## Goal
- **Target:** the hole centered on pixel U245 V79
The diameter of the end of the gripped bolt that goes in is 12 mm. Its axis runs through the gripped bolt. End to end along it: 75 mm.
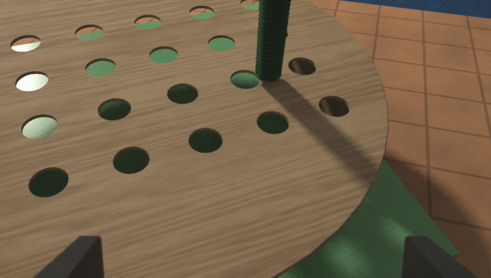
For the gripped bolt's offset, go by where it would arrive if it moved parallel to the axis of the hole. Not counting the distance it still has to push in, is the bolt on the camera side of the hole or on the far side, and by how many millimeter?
On the far side, 2.1 mm.

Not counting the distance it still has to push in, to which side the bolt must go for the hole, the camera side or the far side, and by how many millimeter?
To the camera side, 2.1 mm.

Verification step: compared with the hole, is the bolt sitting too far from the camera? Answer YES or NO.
YES

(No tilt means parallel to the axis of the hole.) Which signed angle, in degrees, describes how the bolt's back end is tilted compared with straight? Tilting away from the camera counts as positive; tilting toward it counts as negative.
-7°

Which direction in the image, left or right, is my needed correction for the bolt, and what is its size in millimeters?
Left, 9.9 mm

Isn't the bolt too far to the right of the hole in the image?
Yes

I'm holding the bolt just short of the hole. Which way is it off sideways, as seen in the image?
Right.
